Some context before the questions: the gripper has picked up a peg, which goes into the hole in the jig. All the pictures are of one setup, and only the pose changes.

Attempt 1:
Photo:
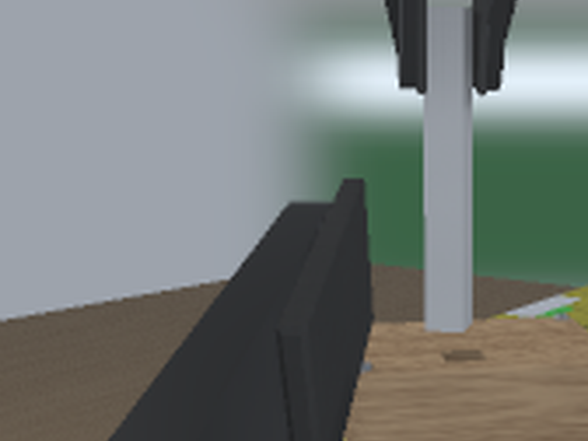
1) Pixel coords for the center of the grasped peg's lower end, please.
[449, 326]
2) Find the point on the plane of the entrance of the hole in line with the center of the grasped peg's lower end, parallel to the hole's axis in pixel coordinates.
[449, 365]
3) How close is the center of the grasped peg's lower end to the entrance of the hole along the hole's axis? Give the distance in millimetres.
11.5 mm

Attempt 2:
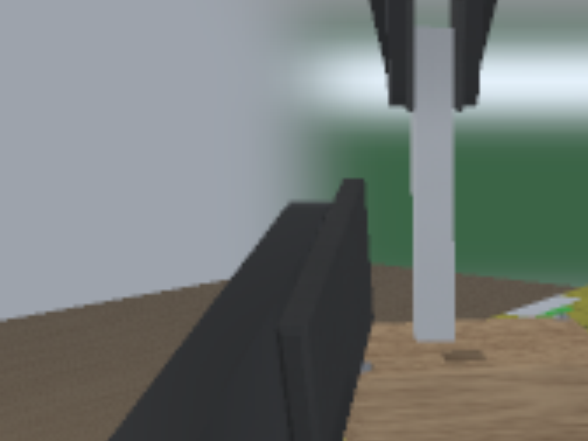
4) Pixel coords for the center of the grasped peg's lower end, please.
[433, 336]
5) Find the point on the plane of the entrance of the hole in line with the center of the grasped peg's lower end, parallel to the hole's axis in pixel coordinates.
[434, 359]
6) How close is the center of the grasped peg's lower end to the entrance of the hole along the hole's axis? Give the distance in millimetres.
7.1 mm

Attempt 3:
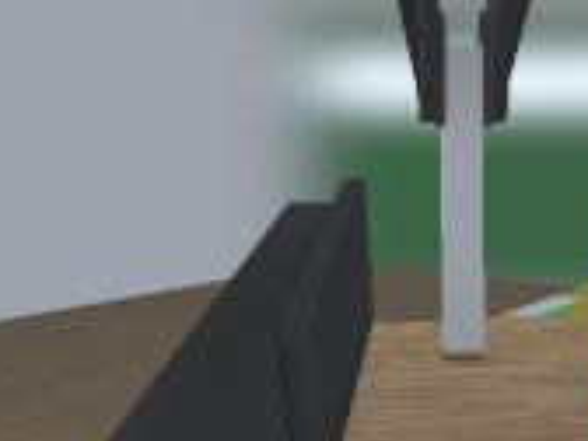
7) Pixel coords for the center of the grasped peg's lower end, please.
[463, 347]
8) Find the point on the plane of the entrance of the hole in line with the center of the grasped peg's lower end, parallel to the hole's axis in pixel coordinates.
[463, 355]
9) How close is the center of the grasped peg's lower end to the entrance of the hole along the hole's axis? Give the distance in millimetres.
2.6 mm

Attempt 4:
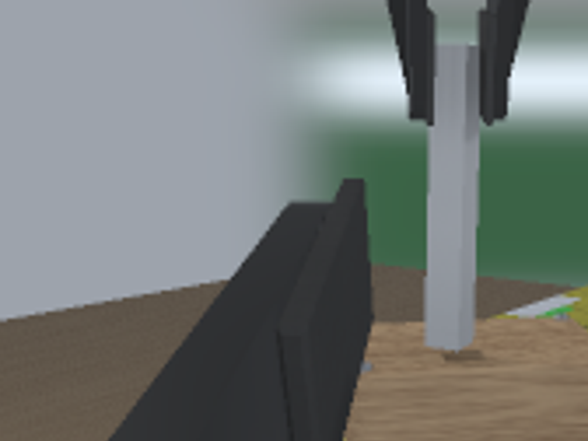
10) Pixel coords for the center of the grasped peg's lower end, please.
[449, 344]
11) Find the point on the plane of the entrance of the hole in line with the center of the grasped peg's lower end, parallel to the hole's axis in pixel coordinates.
[449, 354]
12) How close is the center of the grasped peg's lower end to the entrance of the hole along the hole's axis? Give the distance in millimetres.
3.2 mm

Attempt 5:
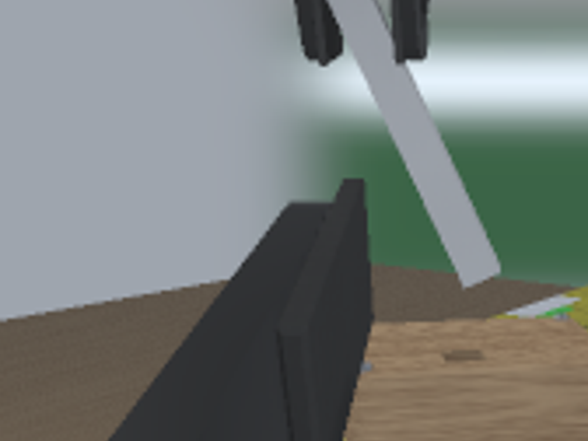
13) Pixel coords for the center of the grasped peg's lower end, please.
[482, 276]
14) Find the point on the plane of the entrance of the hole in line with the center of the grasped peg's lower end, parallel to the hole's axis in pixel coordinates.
[483, 360]
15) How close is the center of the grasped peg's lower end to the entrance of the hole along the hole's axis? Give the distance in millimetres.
25.4 mm

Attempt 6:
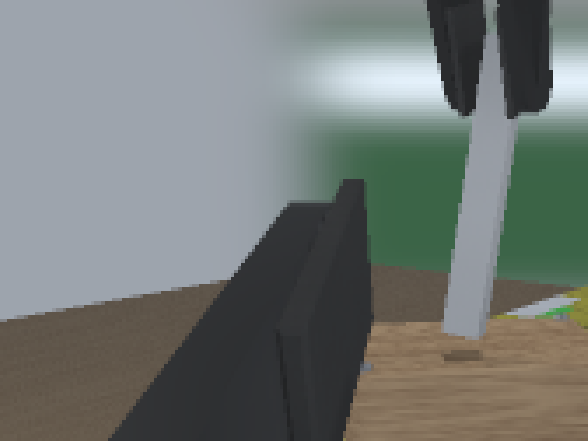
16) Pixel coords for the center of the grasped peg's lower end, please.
[464, 332]
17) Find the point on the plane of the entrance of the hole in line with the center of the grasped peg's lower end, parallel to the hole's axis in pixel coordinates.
[464, 354]
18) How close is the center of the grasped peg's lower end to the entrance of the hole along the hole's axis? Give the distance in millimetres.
6.8 mm

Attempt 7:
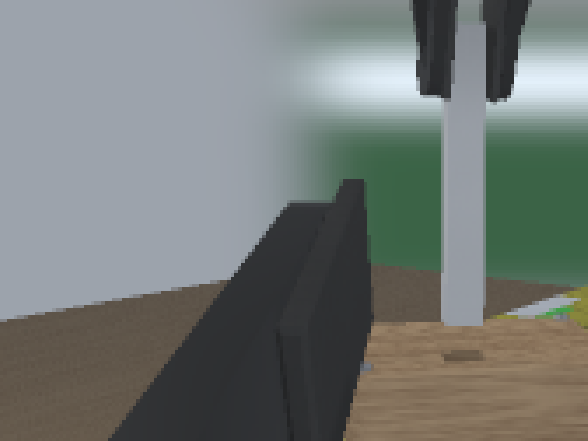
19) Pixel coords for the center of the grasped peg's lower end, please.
[462, 322]
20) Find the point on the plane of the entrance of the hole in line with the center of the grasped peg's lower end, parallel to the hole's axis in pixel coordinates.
[462, 354]
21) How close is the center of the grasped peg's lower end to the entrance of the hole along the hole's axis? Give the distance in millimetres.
9.9 mm

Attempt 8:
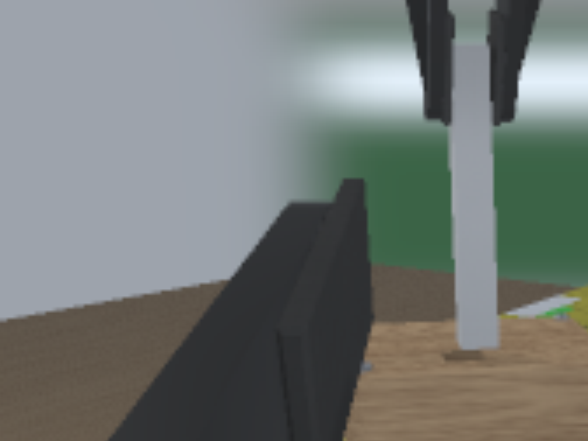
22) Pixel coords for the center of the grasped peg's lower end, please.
[477, 344]
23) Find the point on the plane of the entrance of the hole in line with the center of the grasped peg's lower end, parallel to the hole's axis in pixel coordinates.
[477, 354]
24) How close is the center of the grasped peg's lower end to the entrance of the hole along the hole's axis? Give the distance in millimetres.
3.2 mm
